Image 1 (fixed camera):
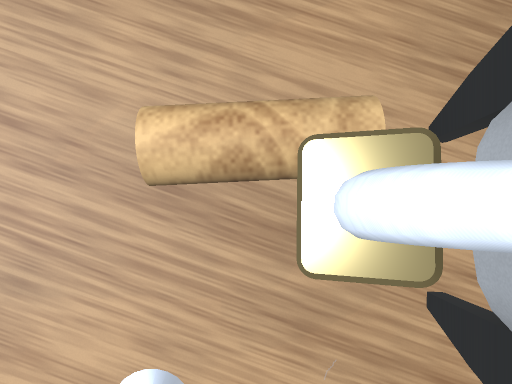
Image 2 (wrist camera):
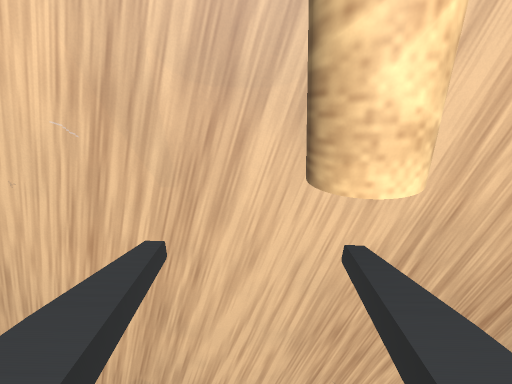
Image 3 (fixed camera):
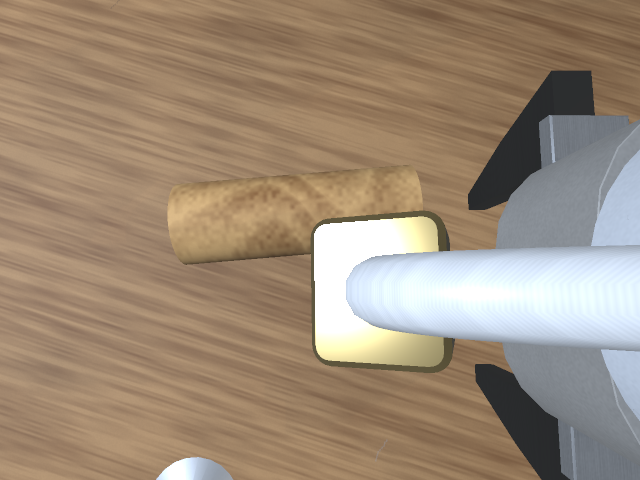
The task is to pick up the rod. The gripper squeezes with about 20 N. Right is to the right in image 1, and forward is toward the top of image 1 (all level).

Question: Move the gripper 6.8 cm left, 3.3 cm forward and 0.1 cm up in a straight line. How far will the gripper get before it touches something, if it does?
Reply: About 3.0 cm
